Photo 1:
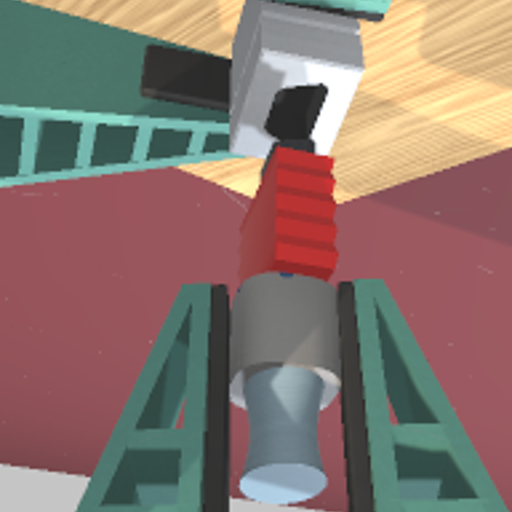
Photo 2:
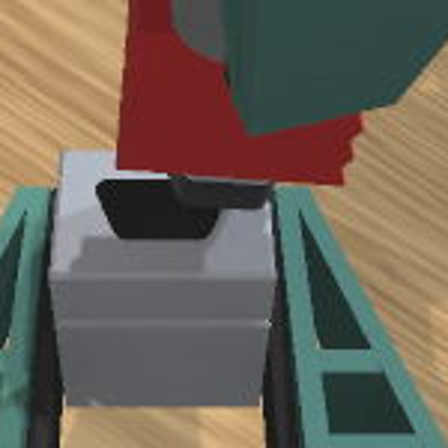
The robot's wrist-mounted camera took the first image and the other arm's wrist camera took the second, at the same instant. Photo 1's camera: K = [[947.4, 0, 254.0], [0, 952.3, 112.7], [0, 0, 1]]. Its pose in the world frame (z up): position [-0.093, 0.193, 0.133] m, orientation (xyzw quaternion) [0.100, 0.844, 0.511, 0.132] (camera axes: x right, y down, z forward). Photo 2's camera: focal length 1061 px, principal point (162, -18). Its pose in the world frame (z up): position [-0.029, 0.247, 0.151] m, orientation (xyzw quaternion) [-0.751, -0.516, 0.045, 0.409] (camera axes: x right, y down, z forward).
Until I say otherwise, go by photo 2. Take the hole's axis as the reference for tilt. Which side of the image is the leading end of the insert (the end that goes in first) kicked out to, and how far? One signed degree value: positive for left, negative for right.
4.8°
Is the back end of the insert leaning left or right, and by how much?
Right, 4.8°
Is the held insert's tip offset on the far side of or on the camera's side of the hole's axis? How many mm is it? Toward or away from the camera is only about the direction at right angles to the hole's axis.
0 mm
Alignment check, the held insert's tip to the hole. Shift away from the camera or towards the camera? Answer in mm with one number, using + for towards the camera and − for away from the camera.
0
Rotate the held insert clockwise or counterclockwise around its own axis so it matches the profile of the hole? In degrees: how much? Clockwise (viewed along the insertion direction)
counterclockwise, 1.6 deg
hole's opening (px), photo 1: (293, 114)
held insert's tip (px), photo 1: (285, 159)
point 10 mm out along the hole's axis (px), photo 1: (296, 172)
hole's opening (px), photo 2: (162, 208)
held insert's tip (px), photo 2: (221, 184)
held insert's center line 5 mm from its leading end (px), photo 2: (228, 146)
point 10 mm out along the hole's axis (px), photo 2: (162, 134)
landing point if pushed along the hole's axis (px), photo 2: (219, 208)
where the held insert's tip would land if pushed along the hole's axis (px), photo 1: (284, 140)
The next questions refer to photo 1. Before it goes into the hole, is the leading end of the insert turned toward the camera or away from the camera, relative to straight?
toward
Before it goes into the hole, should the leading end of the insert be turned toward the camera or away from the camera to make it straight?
away
